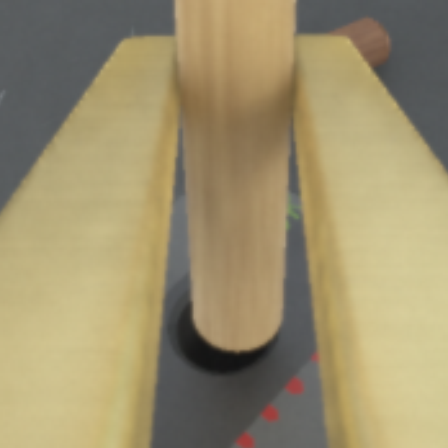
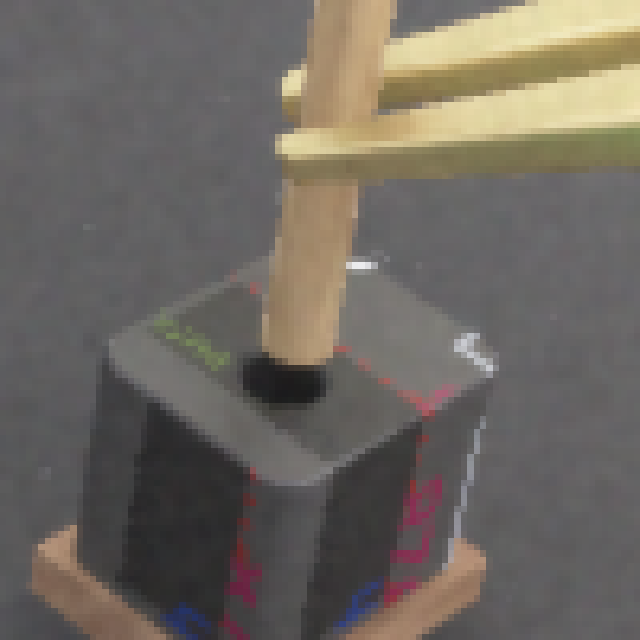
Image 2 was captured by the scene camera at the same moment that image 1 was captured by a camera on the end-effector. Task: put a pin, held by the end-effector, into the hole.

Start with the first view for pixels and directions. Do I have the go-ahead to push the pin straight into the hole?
No. Swing the pin's upper end 3 deg left, pivoting on its tip. Shift the pin 1.9 mm left and 1.5 mm away from the camera. Then slide it straight in.
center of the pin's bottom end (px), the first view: [237, 311]
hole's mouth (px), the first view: [223, 324]
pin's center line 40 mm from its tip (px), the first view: [235, 81]
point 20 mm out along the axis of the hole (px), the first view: [213, 230]
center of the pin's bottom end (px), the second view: [296, 342]
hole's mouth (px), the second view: [282, 376]
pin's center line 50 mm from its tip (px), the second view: [345, 56]
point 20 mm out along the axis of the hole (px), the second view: [302, 270]
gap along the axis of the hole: 5.1 mm
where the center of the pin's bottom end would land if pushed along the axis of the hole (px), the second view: [291, 369]
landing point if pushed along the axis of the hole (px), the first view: [239, 333]

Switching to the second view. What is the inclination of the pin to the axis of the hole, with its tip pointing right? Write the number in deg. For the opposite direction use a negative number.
+1

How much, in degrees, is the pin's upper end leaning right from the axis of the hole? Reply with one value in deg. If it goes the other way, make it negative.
-1

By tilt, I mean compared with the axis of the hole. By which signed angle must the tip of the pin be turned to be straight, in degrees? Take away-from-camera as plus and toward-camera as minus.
+3°

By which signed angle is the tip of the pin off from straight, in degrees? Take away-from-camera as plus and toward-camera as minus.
-3°
